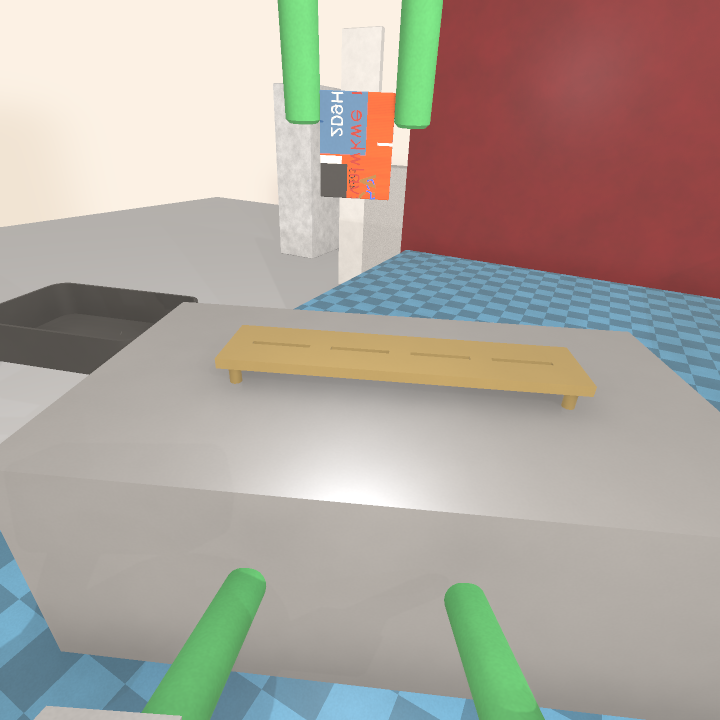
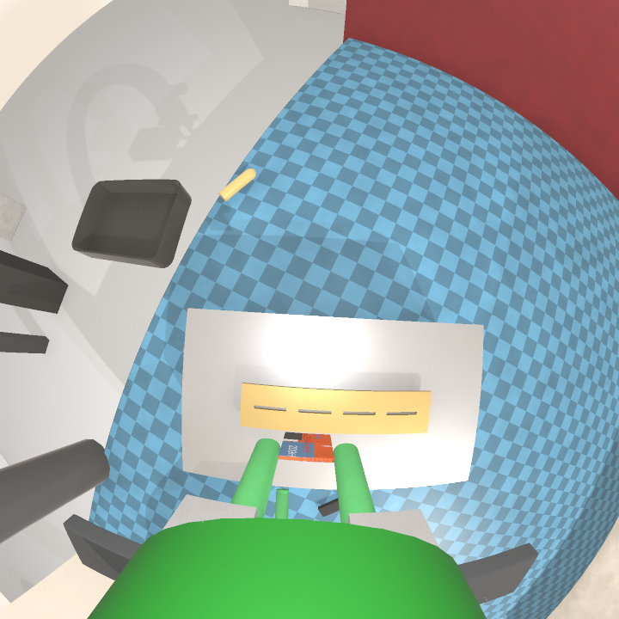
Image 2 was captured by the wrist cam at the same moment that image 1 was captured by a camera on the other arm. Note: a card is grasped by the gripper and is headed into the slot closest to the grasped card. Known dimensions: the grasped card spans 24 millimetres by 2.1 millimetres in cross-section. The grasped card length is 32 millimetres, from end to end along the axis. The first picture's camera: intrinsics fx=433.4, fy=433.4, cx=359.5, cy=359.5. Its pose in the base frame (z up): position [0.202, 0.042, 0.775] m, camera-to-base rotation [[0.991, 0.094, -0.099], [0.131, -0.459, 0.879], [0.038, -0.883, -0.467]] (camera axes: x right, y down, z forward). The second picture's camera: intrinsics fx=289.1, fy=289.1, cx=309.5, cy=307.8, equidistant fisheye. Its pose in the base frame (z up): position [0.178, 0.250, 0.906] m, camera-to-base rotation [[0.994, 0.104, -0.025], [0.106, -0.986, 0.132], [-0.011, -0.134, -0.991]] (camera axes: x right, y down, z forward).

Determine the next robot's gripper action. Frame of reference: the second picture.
Swing the card's rear end 2.5 degrees up in the image, pivoting on its leading end. Move the card 4.1 mm right. Then push it straight in.
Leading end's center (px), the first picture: [354, 198]
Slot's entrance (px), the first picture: [359, 350]
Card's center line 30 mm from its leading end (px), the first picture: [357, 98]
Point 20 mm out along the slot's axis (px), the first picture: [361, 304]
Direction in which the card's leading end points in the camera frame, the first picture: [-0.04, 0.86, 0.51]
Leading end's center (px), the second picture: [307, 435]
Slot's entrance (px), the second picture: [314, 411]
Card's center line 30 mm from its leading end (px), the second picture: [306, 457]
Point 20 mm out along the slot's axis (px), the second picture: [314, 418]
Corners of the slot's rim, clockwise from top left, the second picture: [298, 409], [331, 410], [331, 414], [298, 412]
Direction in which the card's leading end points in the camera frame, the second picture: [0.01, 0.09, 1.00]
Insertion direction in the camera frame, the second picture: [0.01, 0.13, 0.99]
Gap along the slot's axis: 59.6 mm
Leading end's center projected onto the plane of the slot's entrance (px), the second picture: [309, 411]
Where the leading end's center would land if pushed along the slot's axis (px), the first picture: [350, 349]
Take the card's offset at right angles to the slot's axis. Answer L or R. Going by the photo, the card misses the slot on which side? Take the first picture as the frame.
L
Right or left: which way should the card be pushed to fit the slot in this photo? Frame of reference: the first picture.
It should be pushed to the right.
